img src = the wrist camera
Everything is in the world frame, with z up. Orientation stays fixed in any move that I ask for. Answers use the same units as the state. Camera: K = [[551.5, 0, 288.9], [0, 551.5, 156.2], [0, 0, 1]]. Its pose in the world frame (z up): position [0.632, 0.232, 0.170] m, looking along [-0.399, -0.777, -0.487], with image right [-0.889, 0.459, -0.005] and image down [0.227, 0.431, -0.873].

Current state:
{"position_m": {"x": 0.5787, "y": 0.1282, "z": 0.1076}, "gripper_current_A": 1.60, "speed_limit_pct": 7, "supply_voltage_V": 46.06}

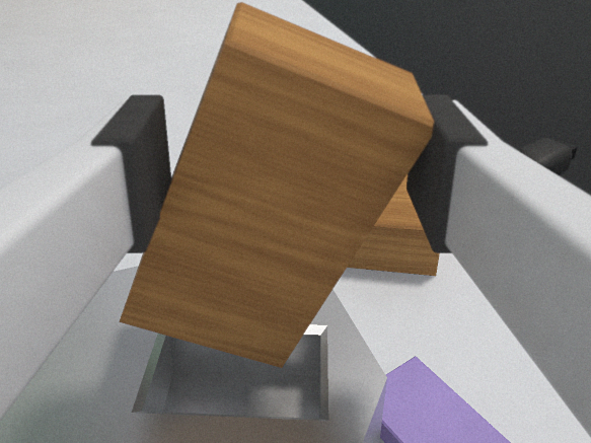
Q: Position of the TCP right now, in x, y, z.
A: {"x": 0.5787, "y": 0.1282, "z": 0.1076}

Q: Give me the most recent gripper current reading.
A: 1.60 A
